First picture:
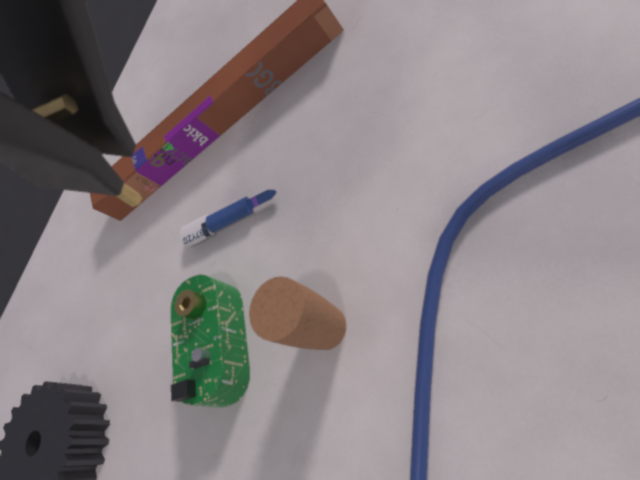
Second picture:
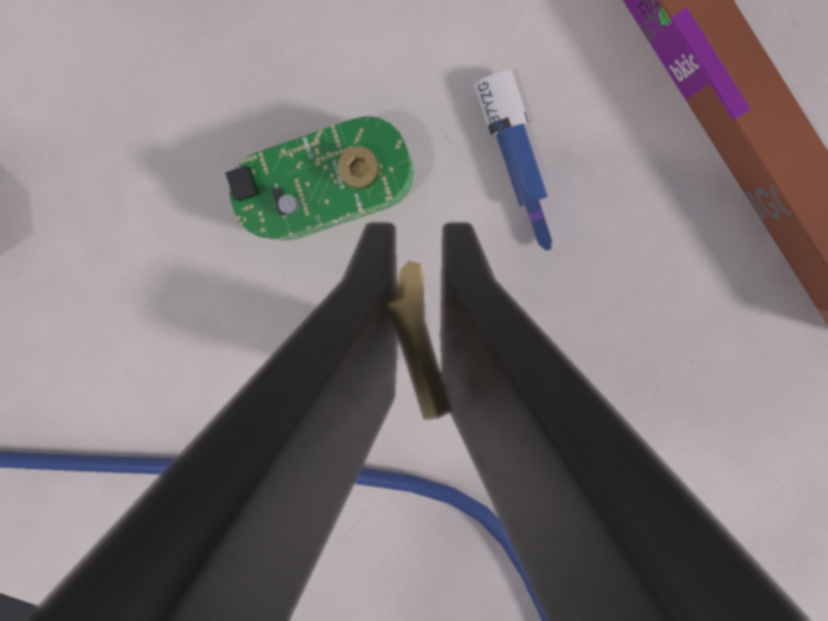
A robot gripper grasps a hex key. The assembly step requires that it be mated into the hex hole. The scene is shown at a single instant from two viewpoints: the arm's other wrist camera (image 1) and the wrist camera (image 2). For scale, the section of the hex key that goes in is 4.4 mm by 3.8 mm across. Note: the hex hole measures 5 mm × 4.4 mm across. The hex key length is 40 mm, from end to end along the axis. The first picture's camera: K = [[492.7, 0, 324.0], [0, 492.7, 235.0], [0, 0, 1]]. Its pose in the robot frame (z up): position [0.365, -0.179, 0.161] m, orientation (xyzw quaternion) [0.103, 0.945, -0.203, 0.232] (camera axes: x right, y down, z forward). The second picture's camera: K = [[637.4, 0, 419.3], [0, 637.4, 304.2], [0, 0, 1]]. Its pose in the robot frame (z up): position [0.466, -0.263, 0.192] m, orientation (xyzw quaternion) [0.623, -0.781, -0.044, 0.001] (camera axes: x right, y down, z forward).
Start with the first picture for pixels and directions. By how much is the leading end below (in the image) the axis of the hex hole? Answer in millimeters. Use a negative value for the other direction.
-25

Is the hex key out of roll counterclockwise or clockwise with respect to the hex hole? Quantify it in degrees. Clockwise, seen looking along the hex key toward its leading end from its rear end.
Clockwise, 1.9°

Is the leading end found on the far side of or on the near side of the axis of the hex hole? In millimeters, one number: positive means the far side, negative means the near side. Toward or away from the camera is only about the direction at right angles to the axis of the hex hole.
-20

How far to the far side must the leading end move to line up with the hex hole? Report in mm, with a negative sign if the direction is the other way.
20

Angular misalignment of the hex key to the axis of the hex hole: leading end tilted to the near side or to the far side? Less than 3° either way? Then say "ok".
Far side
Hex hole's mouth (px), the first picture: [185, 302]
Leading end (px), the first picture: [136, 200]
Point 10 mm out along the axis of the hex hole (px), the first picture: [165, 296]
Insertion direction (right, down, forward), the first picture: [0.48, 0.34, 0.81]
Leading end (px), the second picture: [411, 271]
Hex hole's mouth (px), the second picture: [357, 166]
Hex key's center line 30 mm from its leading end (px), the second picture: [409, 305]
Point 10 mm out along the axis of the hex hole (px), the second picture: [351, 160]
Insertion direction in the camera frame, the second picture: [0.05, -0.07, 1.00]
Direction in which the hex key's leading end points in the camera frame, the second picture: [0.00, -0.21, 0.98]
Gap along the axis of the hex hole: 52 mm
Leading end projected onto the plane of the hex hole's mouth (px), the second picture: [424, 267]
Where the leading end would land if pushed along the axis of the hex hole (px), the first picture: [246, 255]

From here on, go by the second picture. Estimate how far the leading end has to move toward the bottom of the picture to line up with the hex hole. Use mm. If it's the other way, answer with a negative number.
-27
